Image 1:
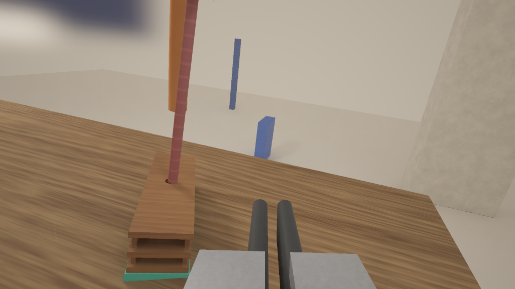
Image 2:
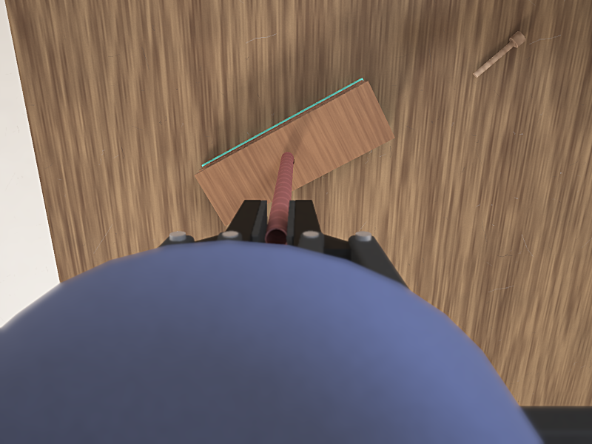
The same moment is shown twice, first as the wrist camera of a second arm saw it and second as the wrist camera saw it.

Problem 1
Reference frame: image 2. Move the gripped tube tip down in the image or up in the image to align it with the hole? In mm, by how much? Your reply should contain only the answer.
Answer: 2 mm down

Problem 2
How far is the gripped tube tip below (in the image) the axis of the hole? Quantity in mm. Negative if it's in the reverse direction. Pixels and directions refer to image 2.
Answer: -2

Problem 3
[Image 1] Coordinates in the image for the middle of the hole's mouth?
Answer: (170, 181)

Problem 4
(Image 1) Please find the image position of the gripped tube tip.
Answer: (172, 181)

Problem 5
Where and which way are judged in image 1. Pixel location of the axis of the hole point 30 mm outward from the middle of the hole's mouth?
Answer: (173, 150)

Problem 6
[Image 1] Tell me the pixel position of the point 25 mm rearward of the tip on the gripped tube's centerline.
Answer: (175, 156)

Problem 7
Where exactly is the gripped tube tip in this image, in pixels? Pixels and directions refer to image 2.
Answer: (287, 158)

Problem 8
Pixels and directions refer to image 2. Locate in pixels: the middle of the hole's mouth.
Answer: (287, 161)

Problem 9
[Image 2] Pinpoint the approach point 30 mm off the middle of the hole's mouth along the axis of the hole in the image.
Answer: (286, 169)

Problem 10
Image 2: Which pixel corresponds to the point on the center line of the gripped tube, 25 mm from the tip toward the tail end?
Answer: (286, 164)

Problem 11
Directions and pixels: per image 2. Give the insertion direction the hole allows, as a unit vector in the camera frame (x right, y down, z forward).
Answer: [0.00, -0.30, 0.96]

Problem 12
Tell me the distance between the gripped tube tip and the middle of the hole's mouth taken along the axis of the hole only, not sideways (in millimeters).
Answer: 1

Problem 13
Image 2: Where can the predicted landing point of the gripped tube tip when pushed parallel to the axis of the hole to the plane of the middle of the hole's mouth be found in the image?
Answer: (287, 158)

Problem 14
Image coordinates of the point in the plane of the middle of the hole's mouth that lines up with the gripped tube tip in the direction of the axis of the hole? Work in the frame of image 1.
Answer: (172, 181)

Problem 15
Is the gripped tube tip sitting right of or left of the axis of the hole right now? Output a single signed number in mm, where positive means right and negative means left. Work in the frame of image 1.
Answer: 2

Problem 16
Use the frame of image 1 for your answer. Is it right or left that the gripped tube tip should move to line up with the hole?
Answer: left

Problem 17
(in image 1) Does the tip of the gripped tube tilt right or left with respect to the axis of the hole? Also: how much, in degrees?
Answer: 0°
